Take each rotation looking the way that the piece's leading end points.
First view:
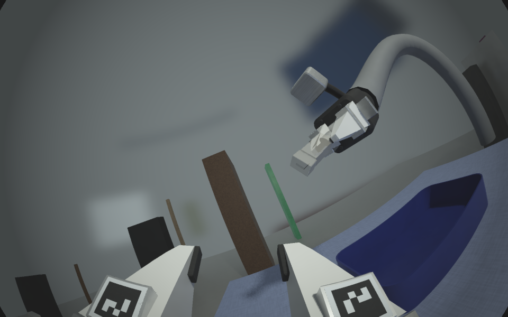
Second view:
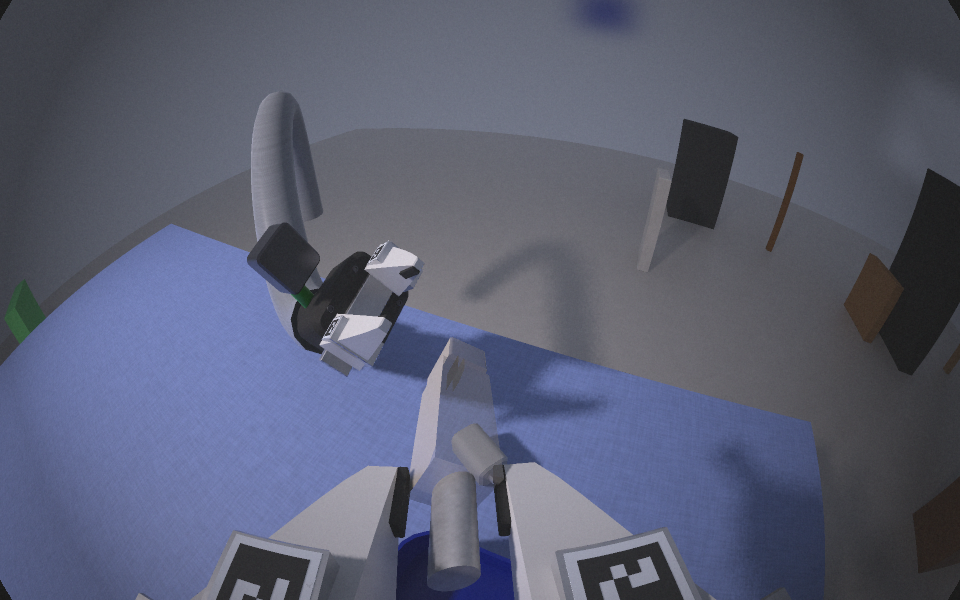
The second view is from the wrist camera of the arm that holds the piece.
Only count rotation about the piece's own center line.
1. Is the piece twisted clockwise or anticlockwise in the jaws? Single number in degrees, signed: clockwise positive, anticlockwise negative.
29.3
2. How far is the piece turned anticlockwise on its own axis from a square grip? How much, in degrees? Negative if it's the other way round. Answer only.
-29.3
